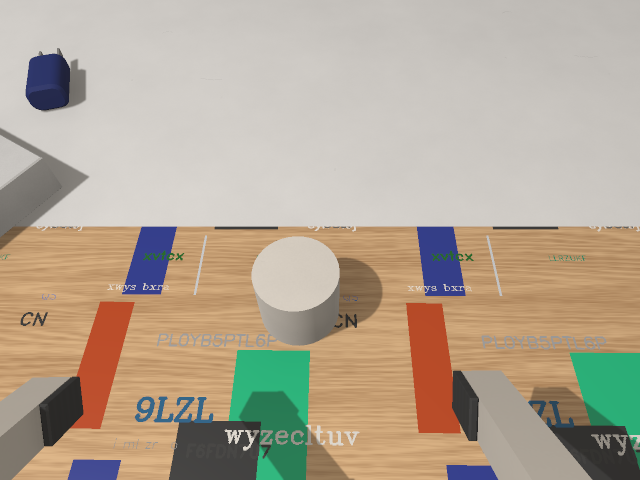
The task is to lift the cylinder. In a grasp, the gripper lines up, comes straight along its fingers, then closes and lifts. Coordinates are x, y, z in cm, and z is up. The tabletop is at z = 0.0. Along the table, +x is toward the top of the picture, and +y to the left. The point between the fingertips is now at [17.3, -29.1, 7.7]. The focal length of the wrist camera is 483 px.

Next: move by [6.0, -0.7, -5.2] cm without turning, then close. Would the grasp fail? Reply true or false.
false
